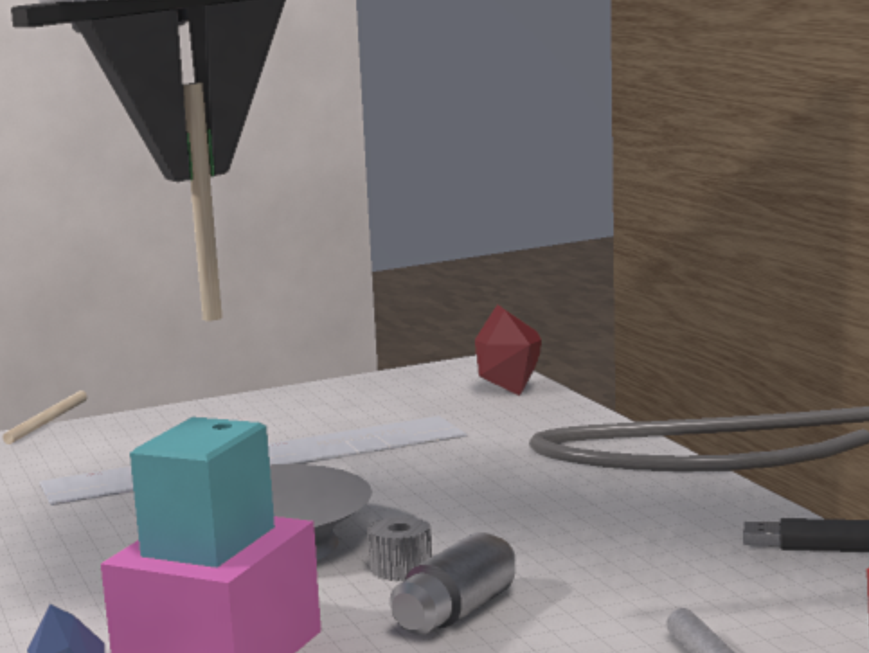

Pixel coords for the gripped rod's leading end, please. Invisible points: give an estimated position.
(212, 318)
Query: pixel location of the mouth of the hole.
(222, 426)
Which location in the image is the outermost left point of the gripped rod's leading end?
(202, 319)
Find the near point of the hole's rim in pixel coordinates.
(222, 429)
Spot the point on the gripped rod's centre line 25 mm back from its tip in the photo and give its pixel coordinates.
(205, 238)
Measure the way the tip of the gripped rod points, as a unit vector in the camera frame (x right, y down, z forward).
[0.10, 0.95, 0.31]
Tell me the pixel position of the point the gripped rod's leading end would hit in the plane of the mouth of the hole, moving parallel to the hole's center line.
(222, 426)
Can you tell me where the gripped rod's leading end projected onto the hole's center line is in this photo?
(212, 318)
